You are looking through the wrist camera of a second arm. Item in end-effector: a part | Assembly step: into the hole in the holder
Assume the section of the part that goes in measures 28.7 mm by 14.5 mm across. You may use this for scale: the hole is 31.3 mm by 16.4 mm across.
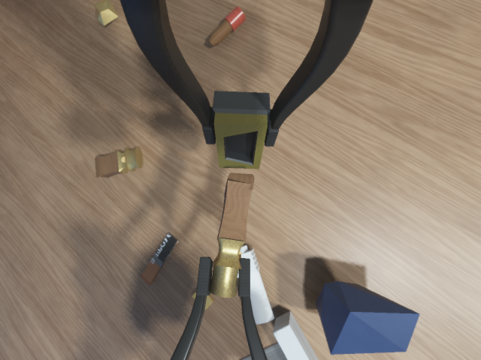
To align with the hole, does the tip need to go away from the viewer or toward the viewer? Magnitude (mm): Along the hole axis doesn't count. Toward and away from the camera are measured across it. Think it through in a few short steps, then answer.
Tip at [239, 178], hole at [239, 149]
Gap along the axis ≈ 12.7 mm
Pushed straight in, it lands at [239, 161]
Its miss has a component of 11.9 px away from the viewer
Scale that way ≈ 0.92 px/mm
Offset = 11.9 / 0.92 = 12.9 mm
Answer: Toward, 12.9 mm
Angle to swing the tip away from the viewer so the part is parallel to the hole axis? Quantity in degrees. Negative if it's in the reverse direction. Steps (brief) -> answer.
If it were straight, the part would be seen about 61° from end-on
It's seen about 73° from end-on
Its tail end leans 73 - 61 = 12° away from the viewer, so its tip points toward the viewer
Answer: +12
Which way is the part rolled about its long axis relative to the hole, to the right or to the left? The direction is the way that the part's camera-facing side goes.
Right
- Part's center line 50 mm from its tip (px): [226, 263]
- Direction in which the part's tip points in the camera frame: [0.14, -0.95, 0.29]
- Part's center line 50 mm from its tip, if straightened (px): [236, 264]
